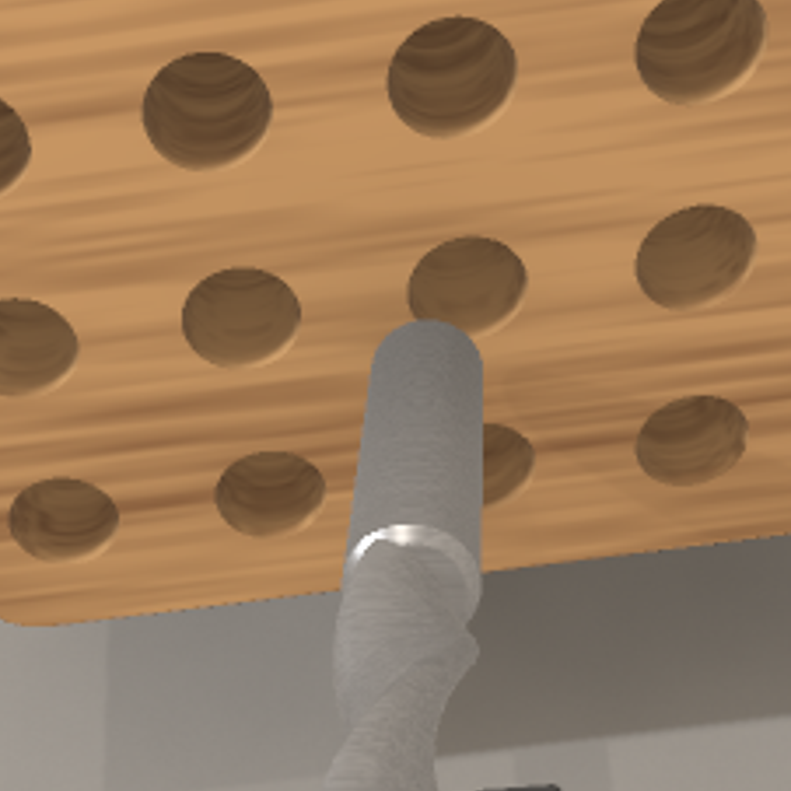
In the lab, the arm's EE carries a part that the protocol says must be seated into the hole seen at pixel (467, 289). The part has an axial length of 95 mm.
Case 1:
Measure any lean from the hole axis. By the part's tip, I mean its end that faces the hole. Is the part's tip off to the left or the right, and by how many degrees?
The right, 5°
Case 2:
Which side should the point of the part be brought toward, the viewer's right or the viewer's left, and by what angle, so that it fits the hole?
The viewer's left, 5°
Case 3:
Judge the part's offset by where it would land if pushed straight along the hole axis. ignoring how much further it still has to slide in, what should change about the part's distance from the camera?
make it closer
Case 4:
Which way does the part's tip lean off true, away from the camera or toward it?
Away
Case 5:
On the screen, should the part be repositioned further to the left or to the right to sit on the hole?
It should be repositioned further to the right.
